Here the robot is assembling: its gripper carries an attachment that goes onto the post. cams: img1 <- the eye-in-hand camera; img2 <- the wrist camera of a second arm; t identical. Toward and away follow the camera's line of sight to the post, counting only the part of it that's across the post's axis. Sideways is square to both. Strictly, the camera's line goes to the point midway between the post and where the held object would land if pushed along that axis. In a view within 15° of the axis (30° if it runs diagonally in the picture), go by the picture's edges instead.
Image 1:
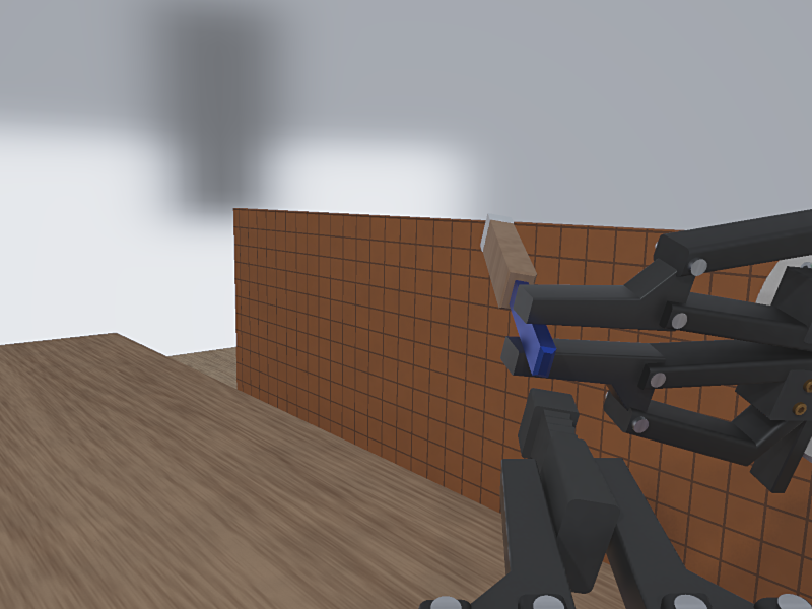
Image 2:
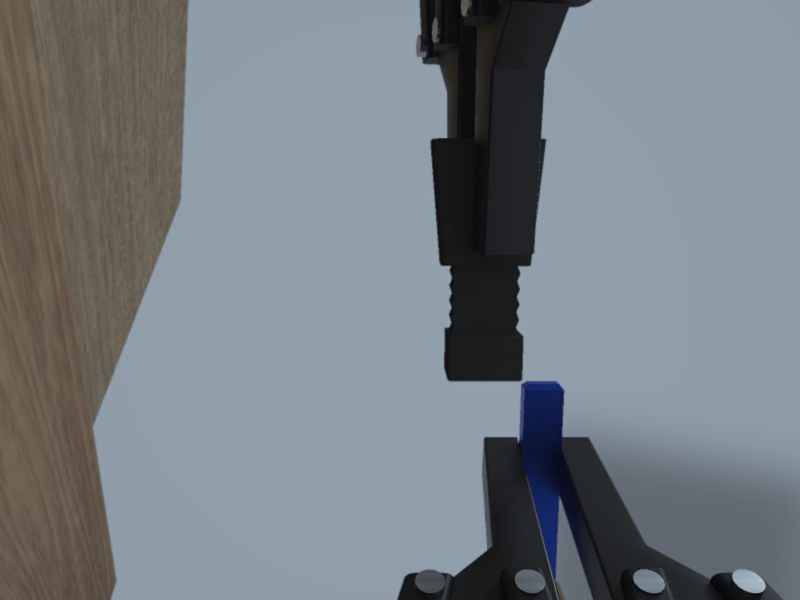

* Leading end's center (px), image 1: [544, 415]

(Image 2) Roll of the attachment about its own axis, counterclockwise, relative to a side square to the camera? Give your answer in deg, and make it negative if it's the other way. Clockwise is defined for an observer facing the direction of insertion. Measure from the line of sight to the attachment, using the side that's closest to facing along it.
7
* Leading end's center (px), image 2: [481, 375]

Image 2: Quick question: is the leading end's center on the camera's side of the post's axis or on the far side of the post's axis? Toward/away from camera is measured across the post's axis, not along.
Camera's side

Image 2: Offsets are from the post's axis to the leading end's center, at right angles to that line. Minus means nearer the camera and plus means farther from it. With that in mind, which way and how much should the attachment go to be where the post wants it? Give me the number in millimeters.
+5 mm
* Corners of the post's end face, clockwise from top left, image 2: [527, 380], [556, 381], [558, 383], [528, 383]

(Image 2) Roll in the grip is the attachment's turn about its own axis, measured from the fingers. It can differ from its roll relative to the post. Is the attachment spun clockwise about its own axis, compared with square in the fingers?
Yes
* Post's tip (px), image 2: [542, 382]
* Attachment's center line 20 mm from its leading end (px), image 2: [484, 273]
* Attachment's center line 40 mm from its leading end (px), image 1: [575, 530]

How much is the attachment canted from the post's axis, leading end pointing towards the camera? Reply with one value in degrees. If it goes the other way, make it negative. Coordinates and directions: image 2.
2

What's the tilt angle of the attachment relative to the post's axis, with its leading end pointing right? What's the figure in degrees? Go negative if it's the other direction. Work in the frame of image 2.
0
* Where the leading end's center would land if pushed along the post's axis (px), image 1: [542, 410]
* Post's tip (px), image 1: [545, 364]
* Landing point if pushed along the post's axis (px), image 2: [481, 386]
